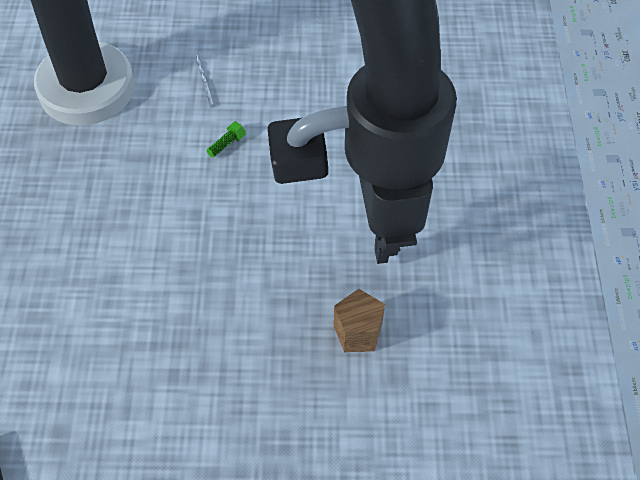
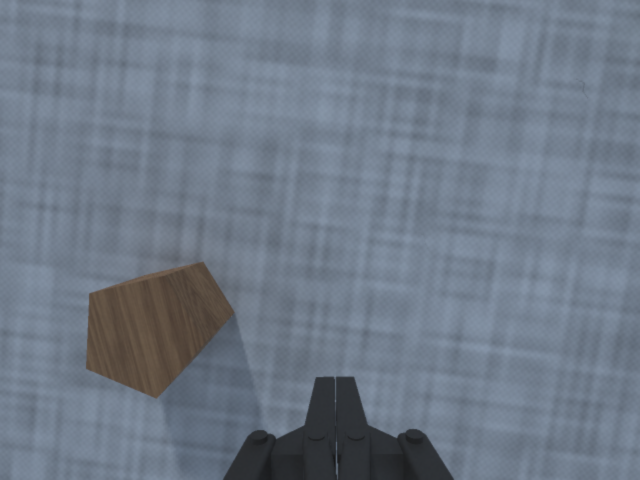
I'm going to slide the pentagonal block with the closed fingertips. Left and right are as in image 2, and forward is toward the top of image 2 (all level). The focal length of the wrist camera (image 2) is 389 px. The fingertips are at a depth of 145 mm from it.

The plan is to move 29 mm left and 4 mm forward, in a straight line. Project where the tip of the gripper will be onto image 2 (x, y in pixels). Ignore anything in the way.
(256, 375)

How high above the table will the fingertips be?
13 mm

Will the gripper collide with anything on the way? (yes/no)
no

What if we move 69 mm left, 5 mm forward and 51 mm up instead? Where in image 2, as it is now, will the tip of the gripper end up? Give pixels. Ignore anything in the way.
(54, 460)

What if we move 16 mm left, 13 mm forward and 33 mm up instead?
(279, 396)
